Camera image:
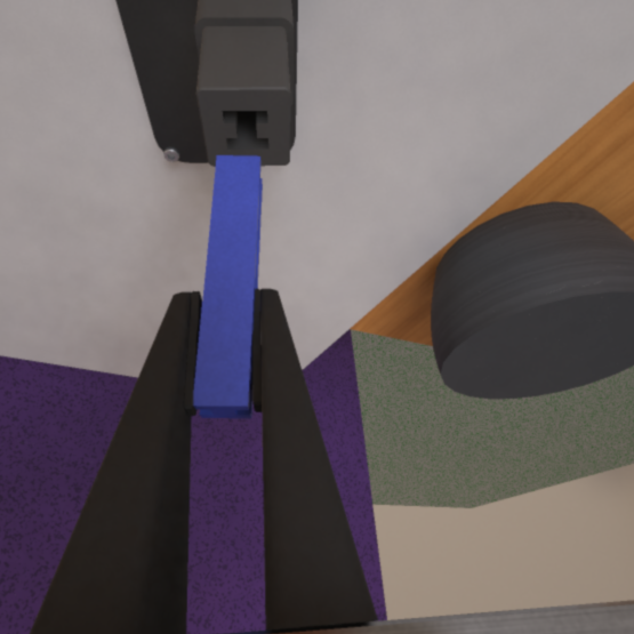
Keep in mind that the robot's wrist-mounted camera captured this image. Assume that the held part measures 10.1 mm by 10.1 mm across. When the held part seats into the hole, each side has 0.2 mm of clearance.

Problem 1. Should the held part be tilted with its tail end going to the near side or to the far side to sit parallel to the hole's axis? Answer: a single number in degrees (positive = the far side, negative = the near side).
-8
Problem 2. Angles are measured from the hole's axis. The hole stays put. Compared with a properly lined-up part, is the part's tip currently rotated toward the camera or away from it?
The tip is rotated 8° toward the camera.
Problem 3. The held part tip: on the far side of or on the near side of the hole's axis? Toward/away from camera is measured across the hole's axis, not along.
far side
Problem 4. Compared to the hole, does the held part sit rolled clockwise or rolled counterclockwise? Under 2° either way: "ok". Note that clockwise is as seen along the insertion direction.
ok
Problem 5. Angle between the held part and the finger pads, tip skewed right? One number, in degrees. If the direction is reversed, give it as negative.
4
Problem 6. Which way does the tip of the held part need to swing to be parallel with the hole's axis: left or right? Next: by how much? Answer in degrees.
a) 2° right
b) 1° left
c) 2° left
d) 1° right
c
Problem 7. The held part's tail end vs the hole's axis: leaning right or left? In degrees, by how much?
left, 2°
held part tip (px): (240, 171)
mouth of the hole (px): (246, 130)
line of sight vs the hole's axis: 35°
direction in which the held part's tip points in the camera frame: [0.01, -0.92, 0.38]
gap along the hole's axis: 9 mm
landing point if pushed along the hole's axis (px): (241, 145)
